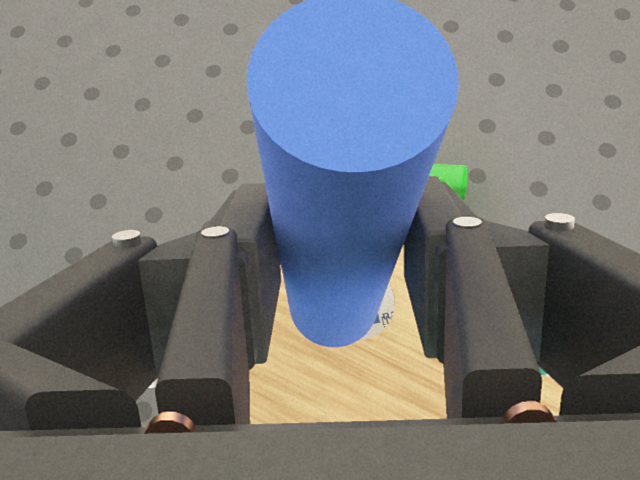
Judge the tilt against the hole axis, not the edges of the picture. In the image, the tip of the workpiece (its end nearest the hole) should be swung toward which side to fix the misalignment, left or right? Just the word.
right
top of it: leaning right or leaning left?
right
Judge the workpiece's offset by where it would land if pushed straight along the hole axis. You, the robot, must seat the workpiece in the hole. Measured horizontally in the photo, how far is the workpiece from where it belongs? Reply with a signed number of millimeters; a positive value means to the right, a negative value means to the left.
-7 mm
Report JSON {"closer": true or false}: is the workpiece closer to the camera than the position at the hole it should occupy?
{"closer": true}
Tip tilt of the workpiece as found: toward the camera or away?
As found, the tip is tilted 3° away from the camera.
